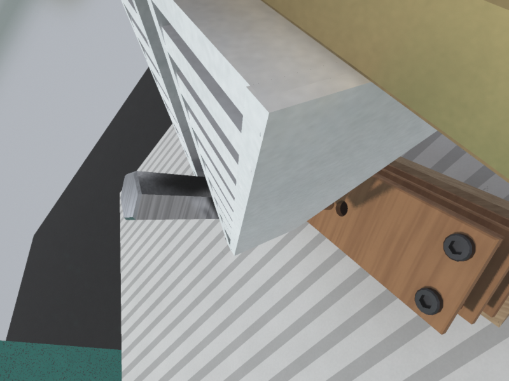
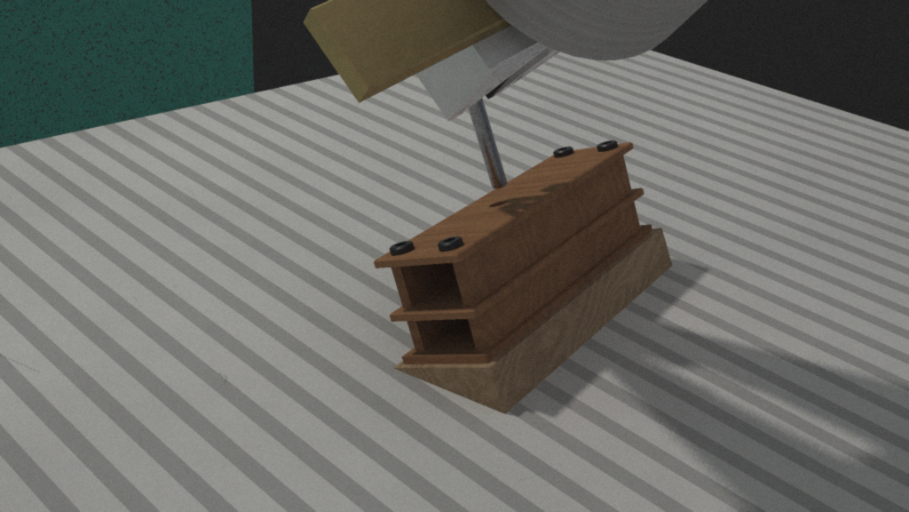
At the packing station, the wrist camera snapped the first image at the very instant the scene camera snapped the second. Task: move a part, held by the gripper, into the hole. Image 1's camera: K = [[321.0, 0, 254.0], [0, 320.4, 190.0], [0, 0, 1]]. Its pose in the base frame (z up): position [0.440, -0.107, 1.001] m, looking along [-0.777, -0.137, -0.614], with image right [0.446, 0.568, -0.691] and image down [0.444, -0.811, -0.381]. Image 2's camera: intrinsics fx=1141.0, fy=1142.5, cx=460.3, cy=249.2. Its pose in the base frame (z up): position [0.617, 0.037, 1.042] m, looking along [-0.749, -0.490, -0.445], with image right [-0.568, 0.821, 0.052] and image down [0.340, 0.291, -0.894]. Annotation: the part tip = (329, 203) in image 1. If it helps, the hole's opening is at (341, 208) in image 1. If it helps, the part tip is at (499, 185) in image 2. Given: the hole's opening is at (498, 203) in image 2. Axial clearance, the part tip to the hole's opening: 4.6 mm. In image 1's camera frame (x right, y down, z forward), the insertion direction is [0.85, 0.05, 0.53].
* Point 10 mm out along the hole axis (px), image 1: (318, 207)
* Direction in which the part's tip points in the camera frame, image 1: [0.76, 0.05, 0.65]
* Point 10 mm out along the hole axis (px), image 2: (489, 168)
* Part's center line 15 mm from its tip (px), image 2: (484, 134)
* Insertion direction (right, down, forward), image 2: [0.26, 0.94, 0.24]
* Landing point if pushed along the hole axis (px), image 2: (504, 201)
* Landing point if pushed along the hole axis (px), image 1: (339, 203)
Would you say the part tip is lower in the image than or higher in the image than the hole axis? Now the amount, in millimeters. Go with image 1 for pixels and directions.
1.5 mm higher
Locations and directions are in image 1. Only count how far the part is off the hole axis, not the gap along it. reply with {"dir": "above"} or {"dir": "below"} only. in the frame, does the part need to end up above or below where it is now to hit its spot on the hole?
{"dir": "below"}
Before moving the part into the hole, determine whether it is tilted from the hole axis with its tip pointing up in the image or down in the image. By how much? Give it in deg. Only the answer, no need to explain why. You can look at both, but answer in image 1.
0°
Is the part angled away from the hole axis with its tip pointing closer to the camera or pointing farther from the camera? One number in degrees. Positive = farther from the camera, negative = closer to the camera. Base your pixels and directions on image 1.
9
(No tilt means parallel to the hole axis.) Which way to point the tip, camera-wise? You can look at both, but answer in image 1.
Toward the camera.
